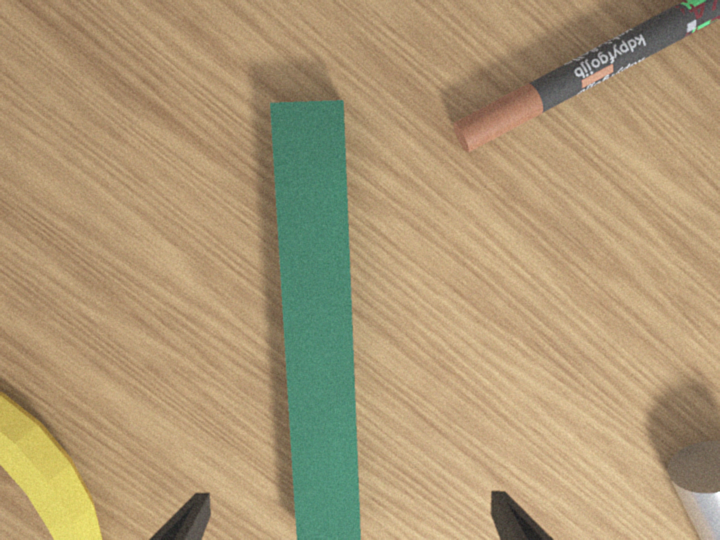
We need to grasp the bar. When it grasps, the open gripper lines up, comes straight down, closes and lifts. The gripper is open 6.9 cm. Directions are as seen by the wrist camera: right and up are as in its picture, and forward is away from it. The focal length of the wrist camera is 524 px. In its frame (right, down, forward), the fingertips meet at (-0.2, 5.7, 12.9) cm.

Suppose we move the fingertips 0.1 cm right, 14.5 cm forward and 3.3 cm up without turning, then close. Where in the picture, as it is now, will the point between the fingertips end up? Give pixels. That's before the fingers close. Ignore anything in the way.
(357, 316)

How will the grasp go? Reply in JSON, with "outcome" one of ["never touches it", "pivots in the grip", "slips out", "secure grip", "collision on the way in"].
{"outcome": "collision on the way in"}
